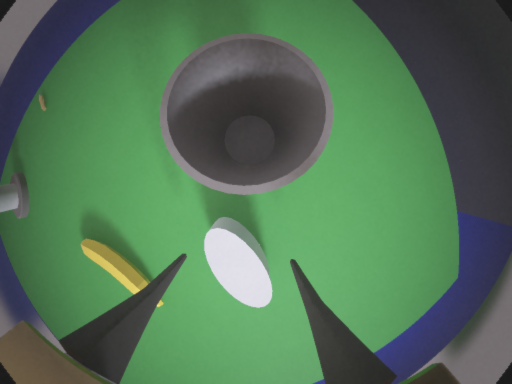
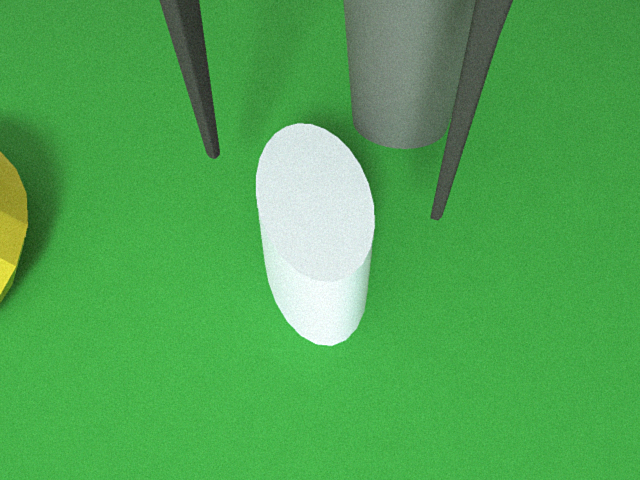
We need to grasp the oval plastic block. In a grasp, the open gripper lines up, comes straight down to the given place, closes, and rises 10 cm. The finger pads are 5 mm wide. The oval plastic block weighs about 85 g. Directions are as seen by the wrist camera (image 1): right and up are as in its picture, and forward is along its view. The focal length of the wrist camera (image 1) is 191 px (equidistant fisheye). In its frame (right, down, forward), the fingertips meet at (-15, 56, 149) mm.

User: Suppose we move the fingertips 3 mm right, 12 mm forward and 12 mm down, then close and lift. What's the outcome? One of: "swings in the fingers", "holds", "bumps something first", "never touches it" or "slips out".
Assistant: holds
